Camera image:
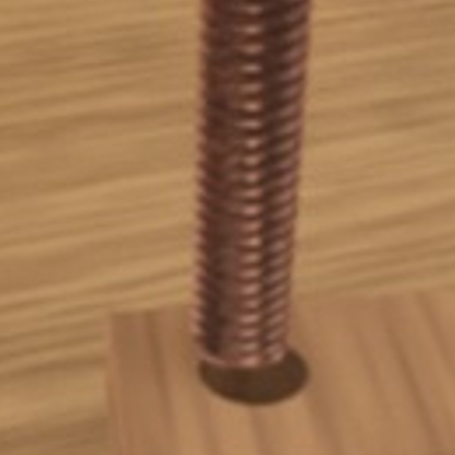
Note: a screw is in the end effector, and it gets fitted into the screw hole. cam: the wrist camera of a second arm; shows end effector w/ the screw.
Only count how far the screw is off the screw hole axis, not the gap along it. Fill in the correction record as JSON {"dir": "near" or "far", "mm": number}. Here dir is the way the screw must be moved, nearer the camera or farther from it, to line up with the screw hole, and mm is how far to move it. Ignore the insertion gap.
{"dir": "near", "mm": 4.5}

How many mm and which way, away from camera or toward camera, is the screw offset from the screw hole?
4.5 mm away from the camera.

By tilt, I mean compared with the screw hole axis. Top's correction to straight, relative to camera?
3° toward the camera.

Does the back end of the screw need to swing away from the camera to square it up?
No

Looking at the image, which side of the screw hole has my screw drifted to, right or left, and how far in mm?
Left, 2.0 mm
